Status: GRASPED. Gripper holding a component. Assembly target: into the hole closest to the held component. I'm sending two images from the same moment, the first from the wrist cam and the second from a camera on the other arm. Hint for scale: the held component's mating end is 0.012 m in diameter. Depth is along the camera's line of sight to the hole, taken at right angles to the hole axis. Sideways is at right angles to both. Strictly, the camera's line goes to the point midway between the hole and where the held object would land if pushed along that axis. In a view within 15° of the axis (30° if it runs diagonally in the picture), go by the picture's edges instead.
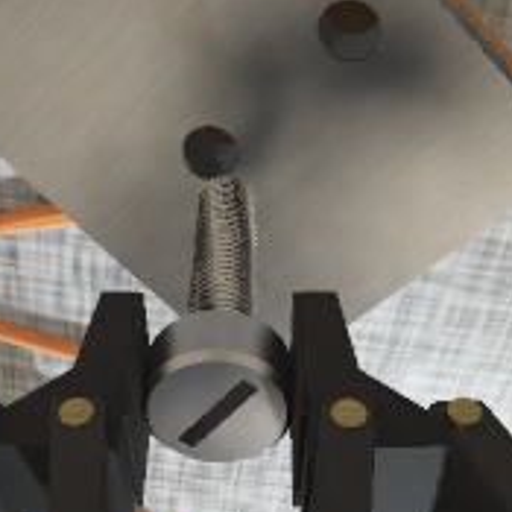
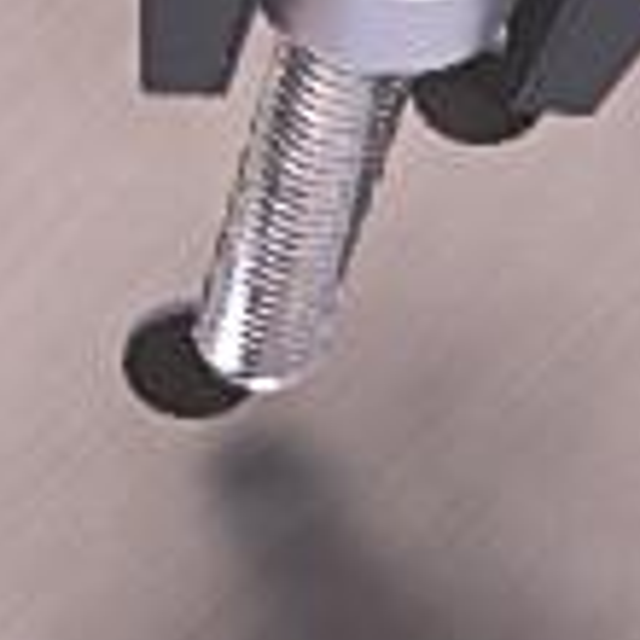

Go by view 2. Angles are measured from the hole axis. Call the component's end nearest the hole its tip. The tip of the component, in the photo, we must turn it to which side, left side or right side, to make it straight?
right
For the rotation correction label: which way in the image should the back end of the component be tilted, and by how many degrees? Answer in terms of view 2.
Left, 8.5°
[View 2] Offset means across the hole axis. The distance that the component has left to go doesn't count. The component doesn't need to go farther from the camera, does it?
Yes, it does.
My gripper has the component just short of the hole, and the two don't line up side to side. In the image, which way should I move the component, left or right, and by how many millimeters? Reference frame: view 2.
Left, 5.9 mm
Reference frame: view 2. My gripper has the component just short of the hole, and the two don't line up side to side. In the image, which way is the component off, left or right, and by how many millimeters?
Right, 5.9 mm
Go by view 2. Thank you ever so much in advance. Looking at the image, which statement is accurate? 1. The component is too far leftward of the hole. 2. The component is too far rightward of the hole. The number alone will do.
2
